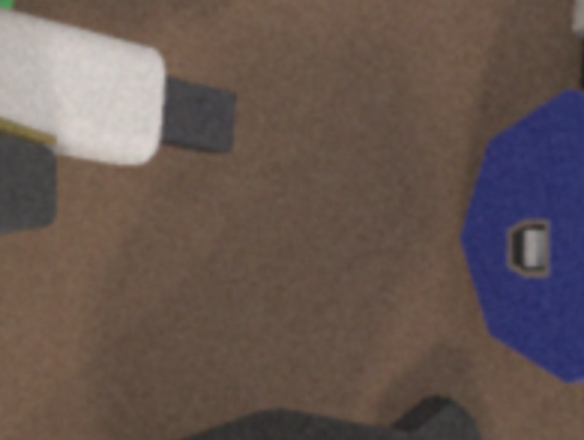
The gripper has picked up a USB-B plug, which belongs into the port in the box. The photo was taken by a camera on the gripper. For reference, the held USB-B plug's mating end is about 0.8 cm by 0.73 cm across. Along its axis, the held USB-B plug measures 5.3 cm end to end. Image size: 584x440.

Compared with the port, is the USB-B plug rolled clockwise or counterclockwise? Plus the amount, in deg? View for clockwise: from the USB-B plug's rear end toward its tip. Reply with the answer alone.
0°

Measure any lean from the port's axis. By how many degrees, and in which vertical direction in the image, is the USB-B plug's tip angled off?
5° down
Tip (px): [218, 125]
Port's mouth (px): [528, 248]
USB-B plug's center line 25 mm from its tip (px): [44, 86]
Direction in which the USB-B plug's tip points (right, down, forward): [0.68, 0.08, 0.73]
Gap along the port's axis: 65.0 mm
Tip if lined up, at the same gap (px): [218, 246]
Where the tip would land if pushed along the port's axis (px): [528, 157]
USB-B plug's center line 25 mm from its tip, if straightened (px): [36, 106]
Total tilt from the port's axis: 6°
